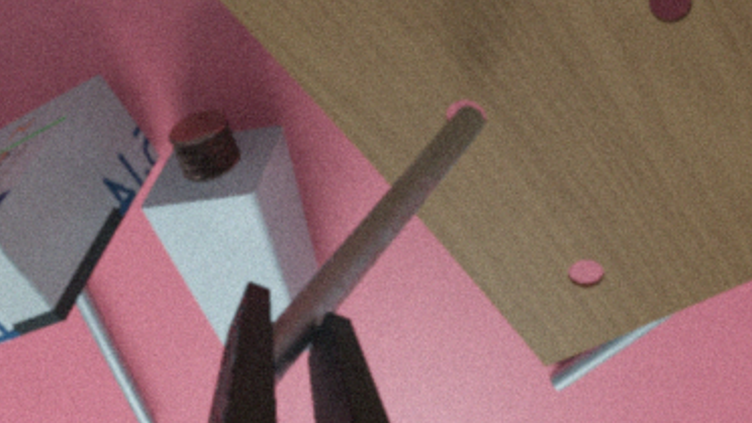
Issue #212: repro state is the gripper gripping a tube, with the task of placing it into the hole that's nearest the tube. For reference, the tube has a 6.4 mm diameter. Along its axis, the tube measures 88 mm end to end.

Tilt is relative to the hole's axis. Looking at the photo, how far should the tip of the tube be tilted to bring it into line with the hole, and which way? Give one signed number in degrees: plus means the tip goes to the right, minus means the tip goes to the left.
-18°

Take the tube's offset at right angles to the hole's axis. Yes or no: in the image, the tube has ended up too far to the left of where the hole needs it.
No

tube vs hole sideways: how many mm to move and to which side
1.0 mm, left

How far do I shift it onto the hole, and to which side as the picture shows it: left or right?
1.0 mm to the left

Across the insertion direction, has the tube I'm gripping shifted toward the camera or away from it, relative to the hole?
It has shifted toward the camera.
